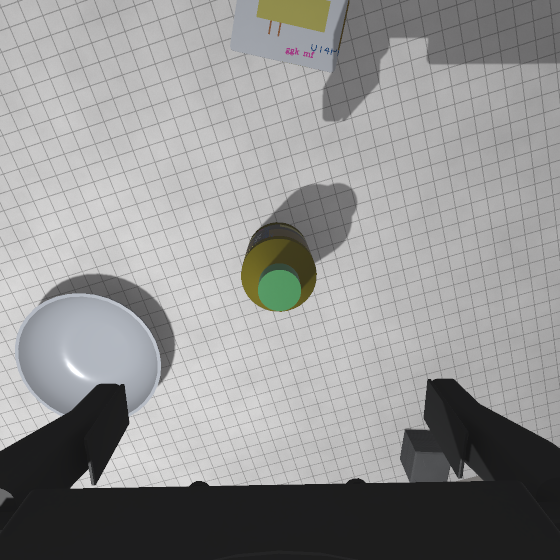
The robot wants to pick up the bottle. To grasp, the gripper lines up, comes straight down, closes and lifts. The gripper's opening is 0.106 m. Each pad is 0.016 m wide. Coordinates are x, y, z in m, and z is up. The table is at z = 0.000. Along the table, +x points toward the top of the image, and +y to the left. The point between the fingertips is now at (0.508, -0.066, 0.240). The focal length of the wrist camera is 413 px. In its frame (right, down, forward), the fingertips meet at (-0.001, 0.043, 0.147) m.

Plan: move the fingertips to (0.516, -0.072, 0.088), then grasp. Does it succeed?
Yes

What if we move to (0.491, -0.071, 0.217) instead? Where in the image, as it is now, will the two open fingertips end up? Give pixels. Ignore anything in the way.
(162, 408) and (415, 404)

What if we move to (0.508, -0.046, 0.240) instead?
(71, 404) and (369, 399)

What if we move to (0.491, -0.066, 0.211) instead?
(154, 400) and (397, 396)

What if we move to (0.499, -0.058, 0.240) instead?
(107, 426) and (400, 421)

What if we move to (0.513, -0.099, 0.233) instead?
(220, 381) and (507, 377)

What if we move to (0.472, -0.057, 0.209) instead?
(137, 435) and (372, 431)
